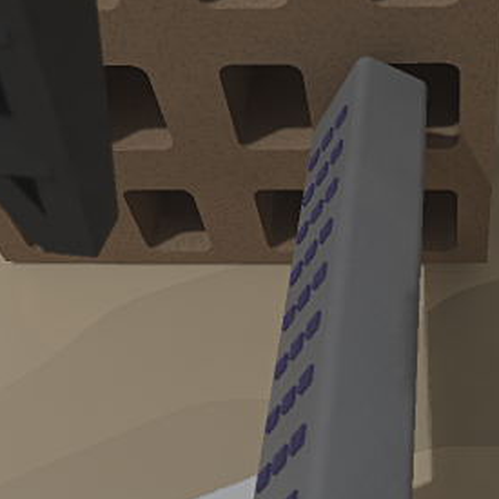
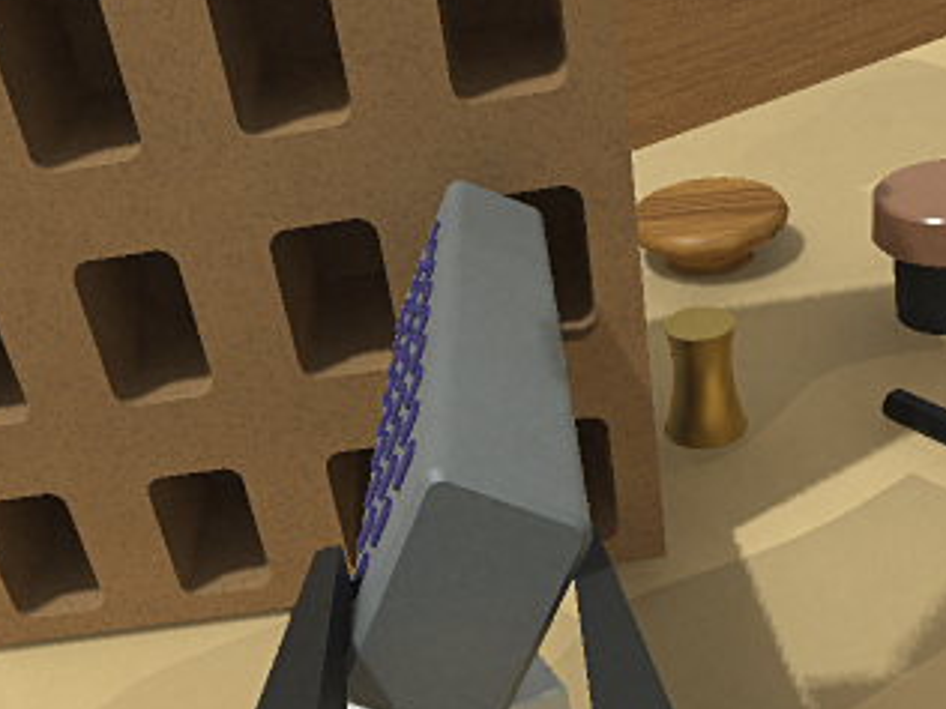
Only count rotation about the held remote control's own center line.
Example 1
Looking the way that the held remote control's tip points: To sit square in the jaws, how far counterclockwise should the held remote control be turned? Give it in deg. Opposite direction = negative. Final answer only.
30
